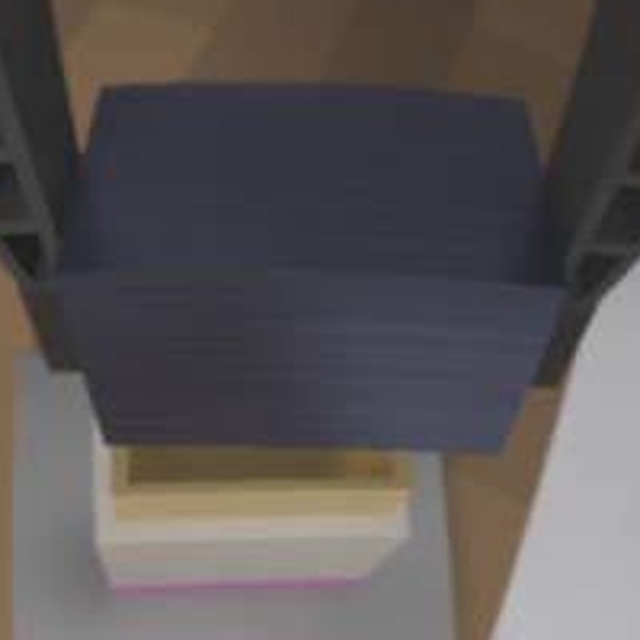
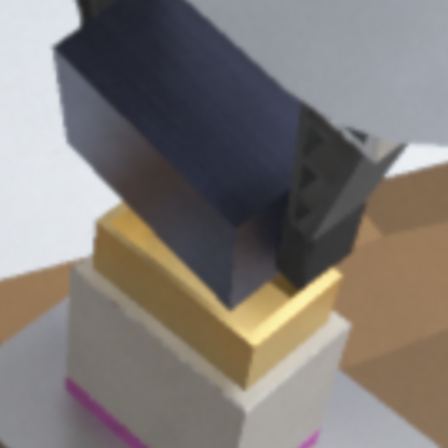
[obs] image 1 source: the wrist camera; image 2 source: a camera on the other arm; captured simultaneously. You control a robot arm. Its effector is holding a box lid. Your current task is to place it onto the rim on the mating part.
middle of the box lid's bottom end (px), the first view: [304, 349]
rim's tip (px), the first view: [260, 405]
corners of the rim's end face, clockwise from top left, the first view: [110, 328], [398, 328], [414, 489], [110, 495]
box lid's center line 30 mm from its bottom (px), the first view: [312, 196]
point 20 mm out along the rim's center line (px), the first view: [274, 354]
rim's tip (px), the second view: [216, 247]
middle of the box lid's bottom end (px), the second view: [206, 179]
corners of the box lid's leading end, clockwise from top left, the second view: [66, 143], [184, 57], [353, 216], [230, 313]
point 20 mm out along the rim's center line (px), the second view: [226, 184]
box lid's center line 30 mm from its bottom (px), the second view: [208, 97]
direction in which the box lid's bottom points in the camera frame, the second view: [0.08, 0.43, 0.90]
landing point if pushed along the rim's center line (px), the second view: [197, 238]
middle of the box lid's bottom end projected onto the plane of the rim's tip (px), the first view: [288, 398]

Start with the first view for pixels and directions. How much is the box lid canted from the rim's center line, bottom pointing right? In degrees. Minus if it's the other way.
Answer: +10

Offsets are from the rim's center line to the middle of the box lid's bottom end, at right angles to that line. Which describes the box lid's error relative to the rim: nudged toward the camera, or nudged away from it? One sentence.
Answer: It's nudged away from the camera.

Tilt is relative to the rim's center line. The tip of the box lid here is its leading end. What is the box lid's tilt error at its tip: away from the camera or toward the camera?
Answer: The tip is off by 11° toward the camera.

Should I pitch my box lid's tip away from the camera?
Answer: Yes.

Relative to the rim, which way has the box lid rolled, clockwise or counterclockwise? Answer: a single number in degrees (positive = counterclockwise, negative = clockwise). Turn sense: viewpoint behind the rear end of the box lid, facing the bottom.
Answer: -5
